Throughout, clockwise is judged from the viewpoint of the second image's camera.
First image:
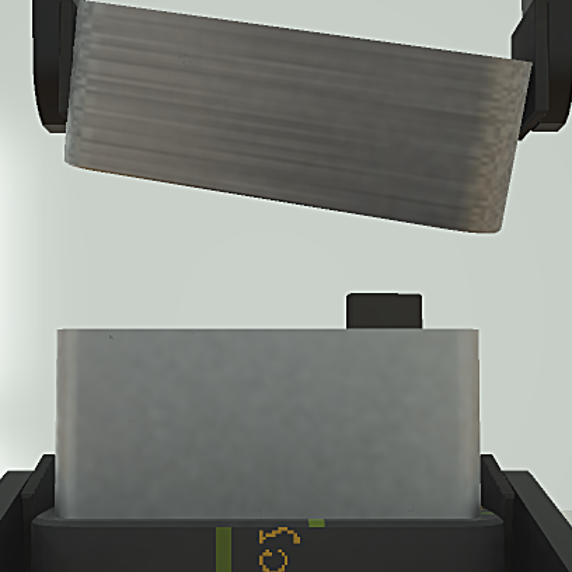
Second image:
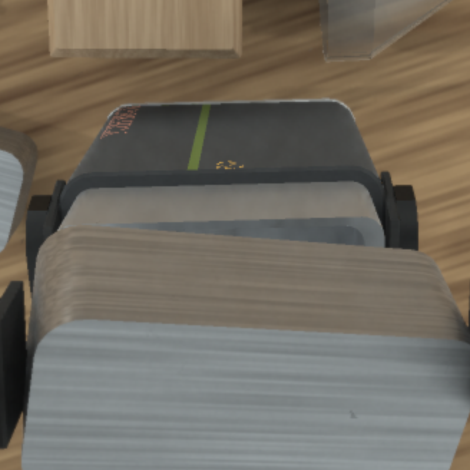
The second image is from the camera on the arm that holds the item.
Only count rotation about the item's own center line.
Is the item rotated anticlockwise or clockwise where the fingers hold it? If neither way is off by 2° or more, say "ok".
Clockwise
